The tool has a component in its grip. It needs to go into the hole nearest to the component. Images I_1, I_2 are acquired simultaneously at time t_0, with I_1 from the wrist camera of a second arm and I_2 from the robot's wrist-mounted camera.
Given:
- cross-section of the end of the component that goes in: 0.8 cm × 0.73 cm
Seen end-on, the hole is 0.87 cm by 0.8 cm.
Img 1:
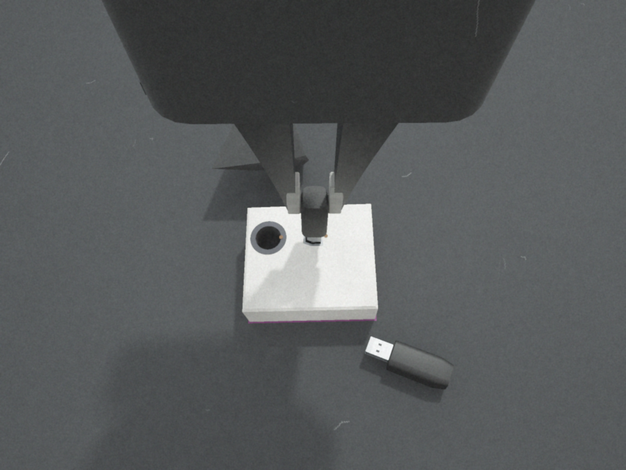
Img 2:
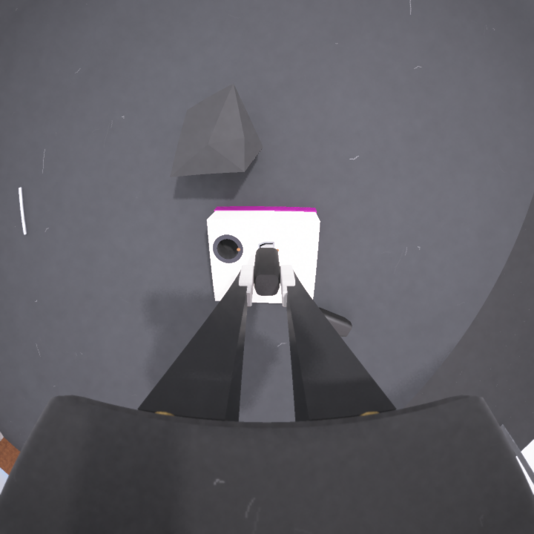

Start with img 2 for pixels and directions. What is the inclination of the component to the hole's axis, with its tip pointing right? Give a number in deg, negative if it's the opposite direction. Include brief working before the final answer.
Tip at (267, 250)
30 mm back along its center line: (267, 273)
If it were straight, that would be at (263, 274)
The difference has a component of 3.3 px right
At about 2.03 px/mm, that's 3.3 / 2.03 = 1.6 mm
Its rear end leans asin(1.6 / 30) = 3° that way, so its tip points left
Answer: -3
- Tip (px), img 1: (314, 234)
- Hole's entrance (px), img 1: (313, 236)
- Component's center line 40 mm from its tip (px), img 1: (314, 198)
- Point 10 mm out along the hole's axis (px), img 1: (312, 228)
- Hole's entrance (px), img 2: (266, 249)
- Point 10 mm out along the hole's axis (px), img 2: (265, 256)
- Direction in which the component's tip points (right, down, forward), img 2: [0.00, -0.44, 0.90]
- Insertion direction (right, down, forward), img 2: [0.05, -0.44, 0.89]
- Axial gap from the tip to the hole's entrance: 1.4 mm
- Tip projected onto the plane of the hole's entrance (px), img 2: (267, 249)
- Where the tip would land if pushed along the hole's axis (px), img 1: (314, 236)
